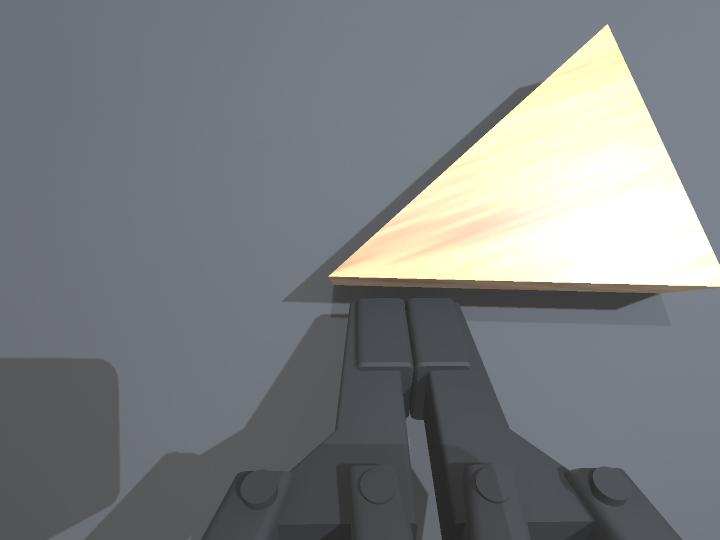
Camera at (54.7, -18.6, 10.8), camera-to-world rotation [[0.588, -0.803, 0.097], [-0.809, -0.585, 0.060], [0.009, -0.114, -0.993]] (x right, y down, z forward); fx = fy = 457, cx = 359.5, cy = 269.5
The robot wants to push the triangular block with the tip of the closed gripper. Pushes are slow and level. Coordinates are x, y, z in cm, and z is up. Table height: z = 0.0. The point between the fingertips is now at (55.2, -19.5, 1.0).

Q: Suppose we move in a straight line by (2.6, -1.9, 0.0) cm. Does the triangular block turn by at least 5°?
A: No.
